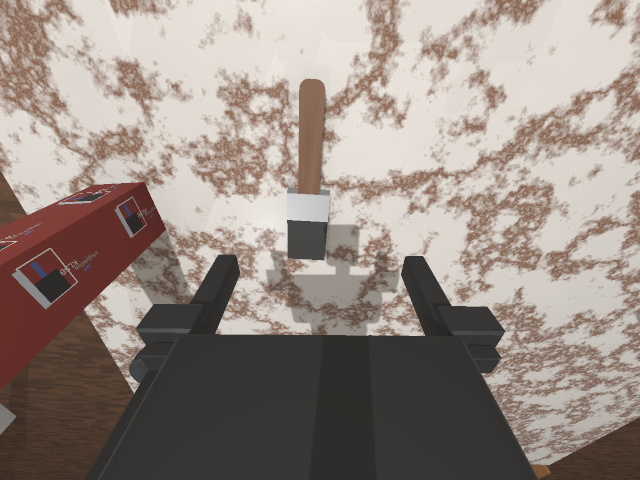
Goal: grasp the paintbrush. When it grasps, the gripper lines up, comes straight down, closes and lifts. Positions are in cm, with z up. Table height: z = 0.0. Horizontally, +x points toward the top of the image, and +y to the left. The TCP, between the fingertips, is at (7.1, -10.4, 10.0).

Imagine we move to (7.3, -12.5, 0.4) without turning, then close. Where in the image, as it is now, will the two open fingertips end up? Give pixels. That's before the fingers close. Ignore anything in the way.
(292, 194) and (396, 195)

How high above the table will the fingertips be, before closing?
0.4 cm

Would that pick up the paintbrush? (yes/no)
no

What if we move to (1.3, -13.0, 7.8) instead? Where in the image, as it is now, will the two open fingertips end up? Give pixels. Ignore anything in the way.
(294, 304) and (414, 305)

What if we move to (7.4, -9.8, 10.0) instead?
(227, 259) and (391, 260)
